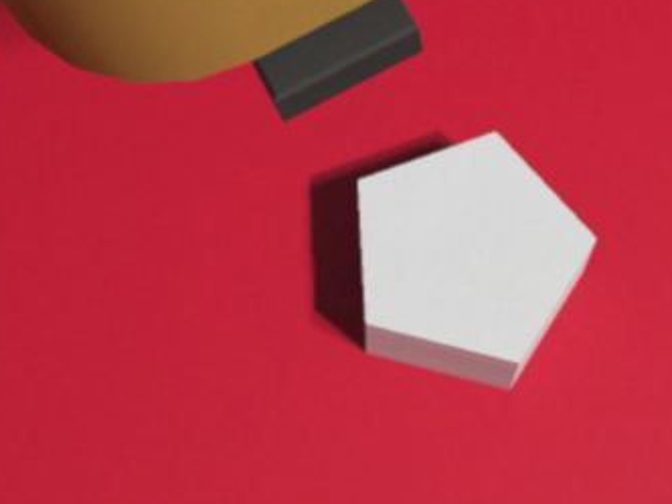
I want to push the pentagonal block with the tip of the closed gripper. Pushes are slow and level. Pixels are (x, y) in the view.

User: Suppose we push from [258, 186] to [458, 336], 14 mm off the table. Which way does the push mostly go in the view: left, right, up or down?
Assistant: right

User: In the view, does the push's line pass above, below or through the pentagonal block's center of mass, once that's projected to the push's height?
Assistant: Below it

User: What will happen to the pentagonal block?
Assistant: It slides, and turns counterclockwise by about 35° (seen from above).
